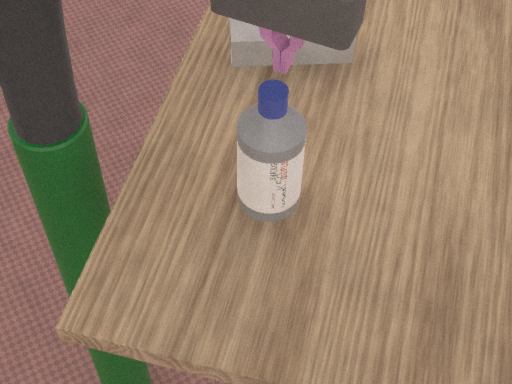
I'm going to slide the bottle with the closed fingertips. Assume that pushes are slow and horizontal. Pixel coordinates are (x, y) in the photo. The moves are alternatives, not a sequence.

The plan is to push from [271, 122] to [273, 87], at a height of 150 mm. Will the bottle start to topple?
Yes

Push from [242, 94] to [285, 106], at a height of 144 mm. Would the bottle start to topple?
Yes.
